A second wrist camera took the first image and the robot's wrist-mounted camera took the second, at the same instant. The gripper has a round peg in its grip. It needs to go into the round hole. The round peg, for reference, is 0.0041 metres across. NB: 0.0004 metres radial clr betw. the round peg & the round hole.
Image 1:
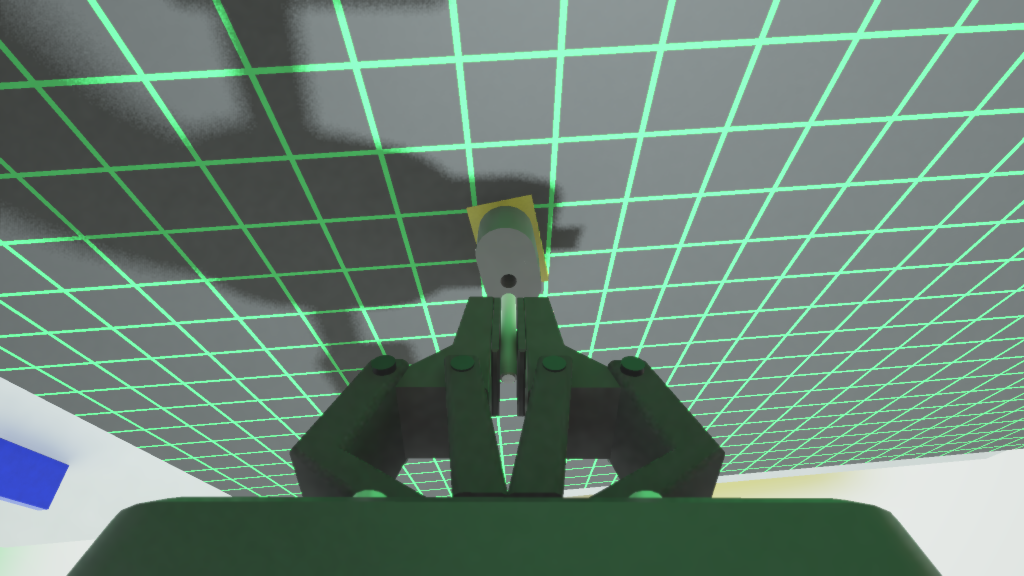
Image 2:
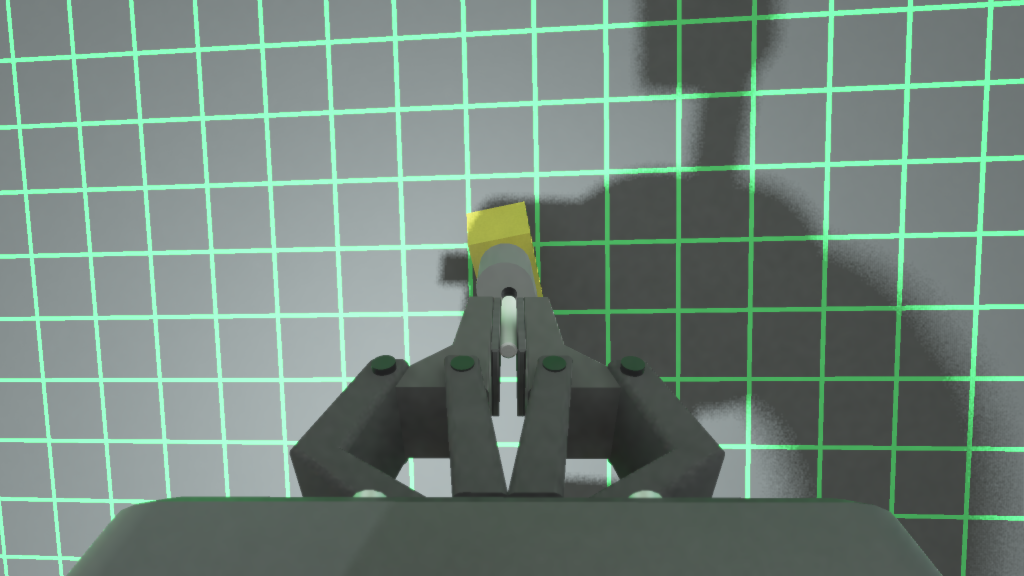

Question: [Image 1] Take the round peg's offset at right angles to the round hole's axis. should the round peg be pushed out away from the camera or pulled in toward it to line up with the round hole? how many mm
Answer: pulled in toward the camera, 1.2 mm

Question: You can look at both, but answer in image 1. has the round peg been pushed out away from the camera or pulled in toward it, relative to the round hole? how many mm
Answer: pushed out away from the camera, 1.2 mm

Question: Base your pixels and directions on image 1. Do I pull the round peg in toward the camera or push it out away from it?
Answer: Pull it in toward the camera, 1.2 mm.

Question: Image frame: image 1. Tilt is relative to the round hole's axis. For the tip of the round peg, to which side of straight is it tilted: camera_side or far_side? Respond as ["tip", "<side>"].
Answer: ["tip", "camera_side"]

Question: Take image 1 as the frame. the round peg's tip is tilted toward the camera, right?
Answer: yes
